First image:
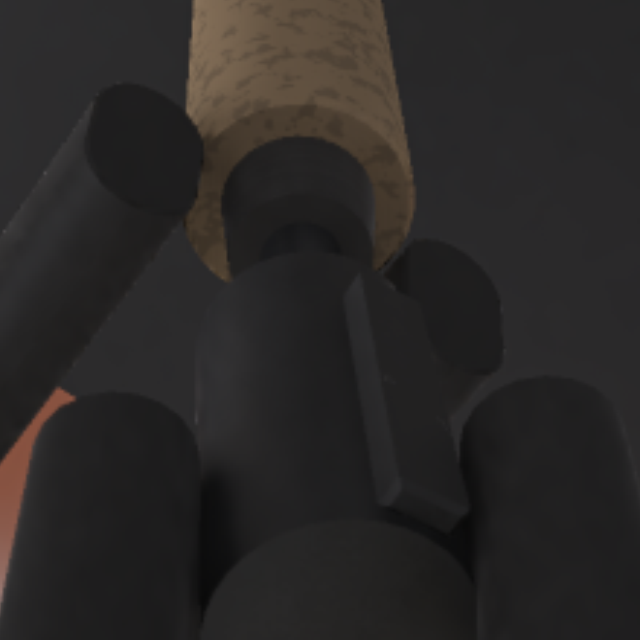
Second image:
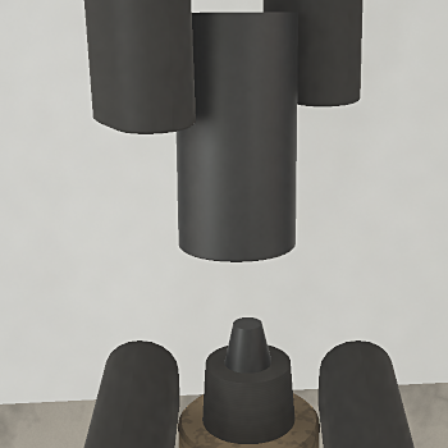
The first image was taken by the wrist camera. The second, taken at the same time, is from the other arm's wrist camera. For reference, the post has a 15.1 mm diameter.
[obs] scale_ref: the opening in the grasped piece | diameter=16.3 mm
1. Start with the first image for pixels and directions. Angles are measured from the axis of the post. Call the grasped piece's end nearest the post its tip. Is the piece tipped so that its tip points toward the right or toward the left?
Its tip points toward the left.

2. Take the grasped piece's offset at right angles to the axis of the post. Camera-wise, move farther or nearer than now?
Farther

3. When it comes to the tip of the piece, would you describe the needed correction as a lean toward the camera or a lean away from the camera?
Toward

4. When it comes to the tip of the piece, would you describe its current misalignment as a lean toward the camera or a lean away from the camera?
Away
